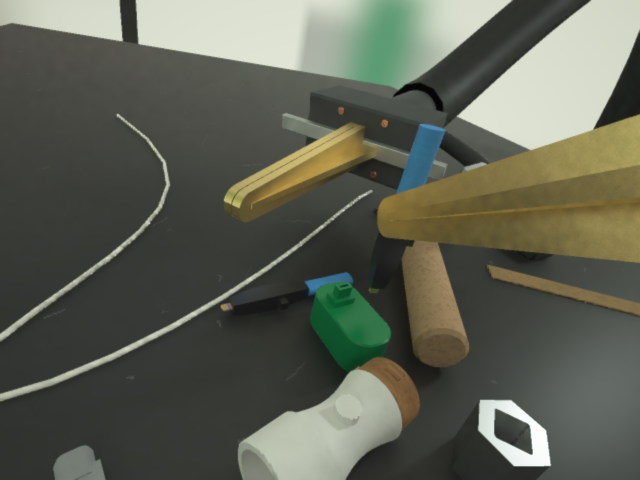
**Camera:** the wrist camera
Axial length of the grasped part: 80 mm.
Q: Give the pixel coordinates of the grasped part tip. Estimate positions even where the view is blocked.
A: (373, 292)
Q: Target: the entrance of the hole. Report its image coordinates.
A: (344, 285)
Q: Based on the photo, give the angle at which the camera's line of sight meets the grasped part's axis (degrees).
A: 53°
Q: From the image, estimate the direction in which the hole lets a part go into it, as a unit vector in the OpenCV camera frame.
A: [-0.19, 0.84, 0.51]
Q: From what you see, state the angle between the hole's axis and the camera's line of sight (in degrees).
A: 53°
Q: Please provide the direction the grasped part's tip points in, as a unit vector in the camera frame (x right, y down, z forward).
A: [-0.20, 0.83, 0.52]
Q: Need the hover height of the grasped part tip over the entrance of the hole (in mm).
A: 1.6 mm
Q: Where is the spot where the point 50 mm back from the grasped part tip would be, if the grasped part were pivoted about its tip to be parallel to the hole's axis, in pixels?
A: (405, 199)
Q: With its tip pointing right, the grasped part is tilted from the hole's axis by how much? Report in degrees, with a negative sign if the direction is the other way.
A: 0
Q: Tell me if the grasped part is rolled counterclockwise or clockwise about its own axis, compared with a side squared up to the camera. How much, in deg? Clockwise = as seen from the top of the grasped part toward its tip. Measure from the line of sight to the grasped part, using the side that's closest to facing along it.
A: Can't tell exactly from this view: somewhere between 8° clockwise and 37° counterclockwise. I'd look again from closer, or from another side.
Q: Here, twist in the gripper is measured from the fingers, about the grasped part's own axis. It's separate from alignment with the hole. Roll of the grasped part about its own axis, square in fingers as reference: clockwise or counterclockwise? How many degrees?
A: Hard to tell from this view: somewhere between 18° clockwise and 26° counterclockwise. I'd look again from closer, or from another side.
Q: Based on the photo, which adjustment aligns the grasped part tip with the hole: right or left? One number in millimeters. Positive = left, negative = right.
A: 14.2
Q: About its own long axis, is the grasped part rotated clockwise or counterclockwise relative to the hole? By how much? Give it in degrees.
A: Can't tell exactly from this view: somewhere between 39° clockwise and 6° counterclockwise. A closer look or another angle would help.
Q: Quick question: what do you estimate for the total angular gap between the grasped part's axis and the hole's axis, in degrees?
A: 0°
